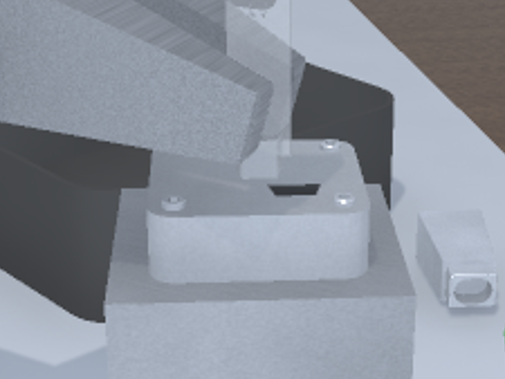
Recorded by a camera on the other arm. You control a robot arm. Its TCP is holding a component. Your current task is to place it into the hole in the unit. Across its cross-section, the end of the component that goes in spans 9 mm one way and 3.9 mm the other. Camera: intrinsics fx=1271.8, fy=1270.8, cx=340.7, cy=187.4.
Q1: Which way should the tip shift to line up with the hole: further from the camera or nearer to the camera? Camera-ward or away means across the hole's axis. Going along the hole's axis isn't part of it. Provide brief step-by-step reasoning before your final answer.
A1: Tip at (259, 175), hole at (294, 190)
Gap along the axis ≈ 7.8 mm
Pushed straight in, it lands at (259, 210)
Its miss has a component of 20.3 px nearer to the camera
Scale that way ≈ 1.93 px/mm
Offset = 20.3 / 1.93 = 10.5 mm
Final answer: Further

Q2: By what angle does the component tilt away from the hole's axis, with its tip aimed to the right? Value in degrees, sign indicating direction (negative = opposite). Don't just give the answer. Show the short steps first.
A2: Tip at (259, 175)
30 mm back along its center line: (258, 32)
If it were straight, that would be at (258, 31)
The difference has a component of 0.8 px to the left
At about 5.19 px/mm, that's 0.8 / 5.19 = 0.2 mm
Its back end leans asin(0.2 / 30) = 0° that way
Final answer: 0

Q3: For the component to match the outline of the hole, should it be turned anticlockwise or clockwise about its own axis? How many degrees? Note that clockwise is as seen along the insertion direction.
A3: 1° anticlockwise
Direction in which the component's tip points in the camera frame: [-0.02, 0.92, 0.40]
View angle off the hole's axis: 67°
